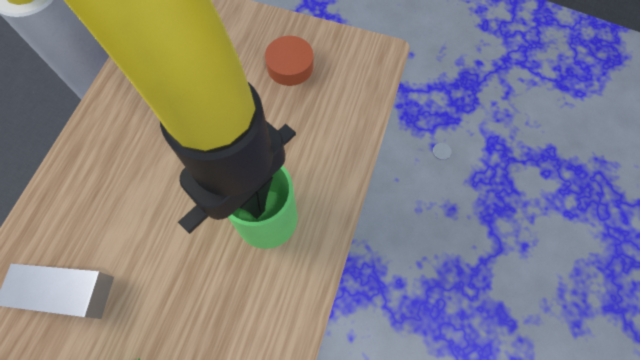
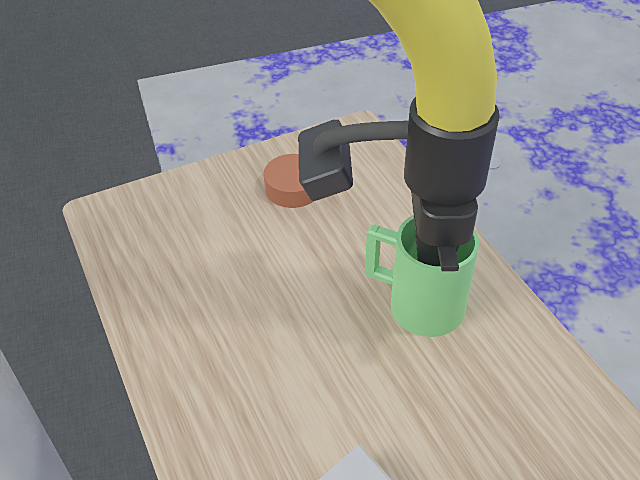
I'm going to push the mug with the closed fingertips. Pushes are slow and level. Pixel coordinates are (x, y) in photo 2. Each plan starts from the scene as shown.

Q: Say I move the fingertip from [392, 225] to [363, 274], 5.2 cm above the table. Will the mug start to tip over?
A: No

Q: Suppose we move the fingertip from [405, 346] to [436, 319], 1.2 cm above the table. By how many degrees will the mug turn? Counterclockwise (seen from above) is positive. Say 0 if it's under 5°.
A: 42
